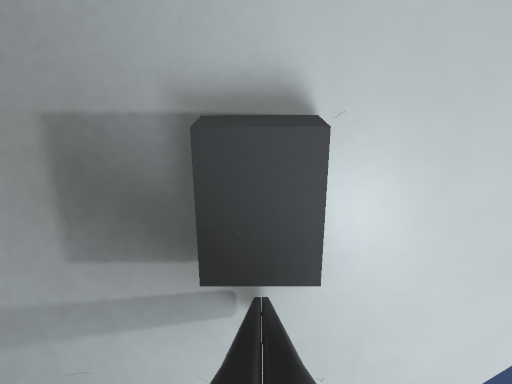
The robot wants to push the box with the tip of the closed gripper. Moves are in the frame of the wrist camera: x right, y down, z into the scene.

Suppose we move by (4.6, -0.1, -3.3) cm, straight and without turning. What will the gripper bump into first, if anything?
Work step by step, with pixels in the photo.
Path of the gripper's tip: (261, 308) to (385, 332)
Height above the table: 0.7 cm to 3.8 cm
Nothing is in the way.
Answer: Nothing

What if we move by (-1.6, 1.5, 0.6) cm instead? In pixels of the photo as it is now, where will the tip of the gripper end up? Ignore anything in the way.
(228, 335)
